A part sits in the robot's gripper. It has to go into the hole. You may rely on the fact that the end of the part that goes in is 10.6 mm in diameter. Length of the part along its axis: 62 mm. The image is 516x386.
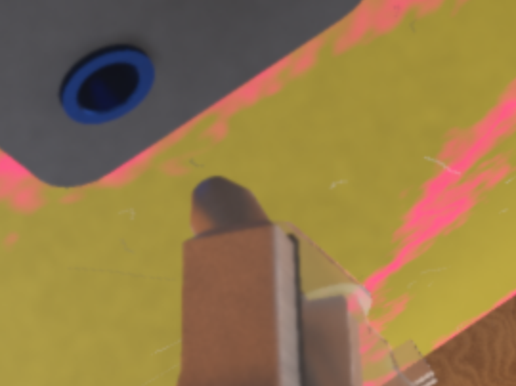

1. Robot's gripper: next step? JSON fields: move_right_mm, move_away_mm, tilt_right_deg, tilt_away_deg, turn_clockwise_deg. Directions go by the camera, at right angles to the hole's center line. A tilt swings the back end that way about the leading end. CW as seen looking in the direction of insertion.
{"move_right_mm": -5.3, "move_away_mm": -0.1, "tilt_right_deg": 1, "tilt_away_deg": 6, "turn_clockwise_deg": 0}

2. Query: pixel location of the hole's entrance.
(109, 89)

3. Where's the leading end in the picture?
(209, 189)

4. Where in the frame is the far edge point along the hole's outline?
(120, 106)

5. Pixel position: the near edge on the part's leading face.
(203, 179)

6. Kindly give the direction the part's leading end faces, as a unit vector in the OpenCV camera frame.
[-0.45, -0.75, 0.48]

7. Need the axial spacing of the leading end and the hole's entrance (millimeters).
25.3

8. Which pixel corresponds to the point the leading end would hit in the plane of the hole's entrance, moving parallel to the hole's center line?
(137, 72)

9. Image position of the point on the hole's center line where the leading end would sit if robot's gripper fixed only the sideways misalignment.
(179, 207)

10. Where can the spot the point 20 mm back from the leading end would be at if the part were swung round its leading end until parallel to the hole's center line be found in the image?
(274, 296)
